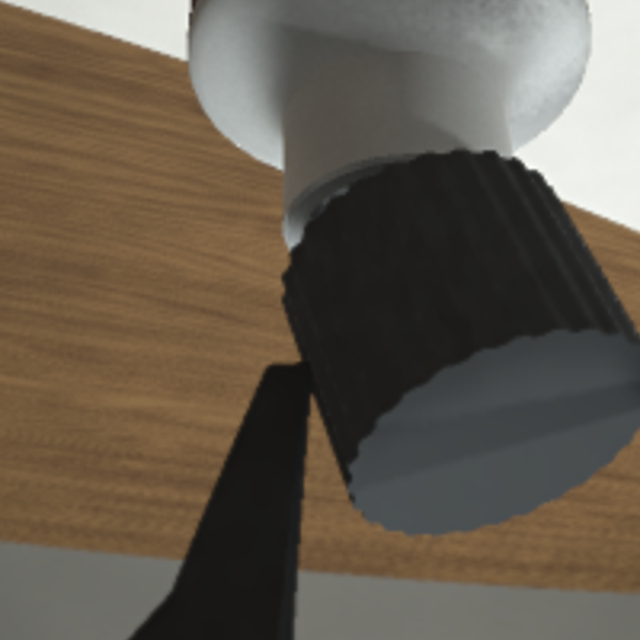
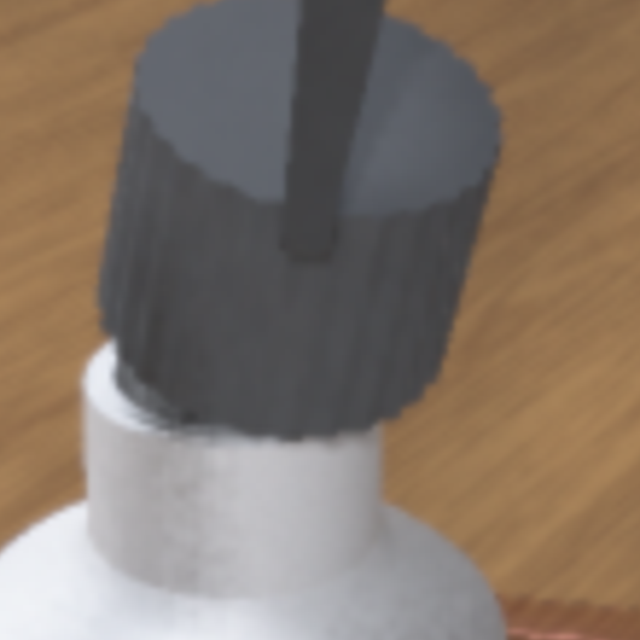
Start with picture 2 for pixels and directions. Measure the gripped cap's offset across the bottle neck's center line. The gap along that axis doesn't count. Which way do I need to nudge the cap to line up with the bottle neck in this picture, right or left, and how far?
Left, 3.9 mm

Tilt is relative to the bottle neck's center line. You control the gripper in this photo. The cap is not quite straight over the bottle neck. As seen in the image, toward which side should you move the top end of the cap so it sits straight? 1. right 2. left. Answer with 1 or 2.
2

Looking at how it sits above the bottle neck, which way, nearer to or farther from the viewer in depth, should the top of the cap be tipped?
Away from the viewer

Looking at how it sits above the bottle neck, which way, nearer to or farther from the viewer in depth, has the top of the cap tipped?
Toward the viewer

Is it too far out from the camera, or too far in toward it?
Too far in toward the camera, 2.7 mm.

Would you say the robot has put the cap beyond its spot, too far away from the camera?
No

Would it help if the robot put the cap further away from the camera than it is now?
Yes
